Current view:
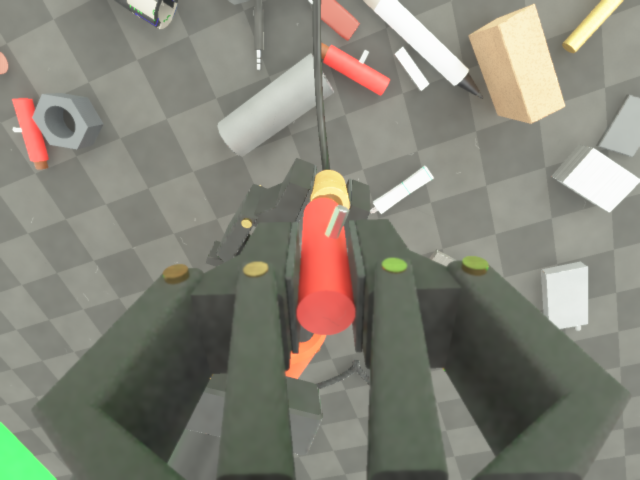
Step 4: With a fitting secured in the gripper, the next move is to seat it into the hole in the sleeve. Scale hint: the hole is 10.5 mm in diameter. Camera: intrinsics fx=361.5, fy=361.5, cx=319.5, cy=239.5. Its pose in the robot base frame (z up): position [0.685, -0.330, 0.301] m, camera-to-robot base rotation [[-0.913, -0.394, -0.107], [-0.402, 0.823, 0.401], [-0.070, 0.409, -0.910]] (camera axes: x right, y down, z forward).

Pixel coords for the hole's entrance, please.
(330, 205)
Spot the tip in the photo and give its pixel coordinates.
(322, 206)
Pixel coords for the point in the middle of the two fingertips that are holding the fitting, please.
(324, 256)
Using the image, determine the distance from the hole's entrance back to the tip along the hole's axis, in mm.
17.4 mm
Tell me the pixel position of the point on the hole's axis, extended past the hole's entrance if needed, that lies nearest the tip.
(331, 223)
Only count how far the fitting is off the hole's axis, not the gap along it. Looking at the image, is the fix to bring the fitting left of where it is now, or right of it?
The fix is to bring it right.
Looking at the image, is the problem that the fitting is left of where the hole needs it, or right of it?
It's left of it.
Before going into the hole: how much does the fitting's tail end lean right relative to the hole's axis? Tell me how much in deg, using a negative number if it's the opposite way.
0
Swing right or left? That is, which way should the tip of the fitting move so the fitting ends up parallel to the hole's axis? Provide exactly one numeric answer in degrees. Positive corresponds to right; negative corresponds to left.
0
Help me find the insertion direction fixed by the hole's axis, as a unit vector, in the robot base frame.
[0.09, -0.01, -1.00]
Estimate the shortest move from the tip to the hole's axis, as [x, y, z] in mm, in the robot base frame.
[-5.7, 4.9, -0.6]
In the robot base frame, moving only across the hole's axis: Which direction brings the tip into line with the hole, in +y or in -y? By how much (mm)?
+y, 4.9 mm
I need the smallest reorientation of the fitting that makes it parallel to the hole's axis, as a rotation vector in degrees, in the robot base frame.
[2, 1, 0]
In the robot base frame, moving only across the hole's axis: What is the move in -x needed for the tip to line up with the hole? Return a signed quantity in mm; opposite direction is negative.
5.7
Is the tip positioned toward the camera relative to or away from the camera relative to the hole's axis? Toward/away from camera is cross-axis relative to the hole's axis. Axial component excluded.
Toward
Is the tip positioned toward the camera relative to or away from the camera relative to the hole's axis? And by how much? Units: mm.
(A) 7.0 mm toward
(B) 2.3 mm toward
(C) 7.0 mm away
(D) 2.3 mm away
A
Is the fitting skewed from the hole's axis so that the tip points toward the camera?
Yes
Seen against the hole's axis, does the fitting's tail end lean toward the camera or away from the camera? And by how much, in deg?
Away, 3 degrees
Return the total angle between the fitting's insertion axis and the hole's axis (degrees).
3 degrees
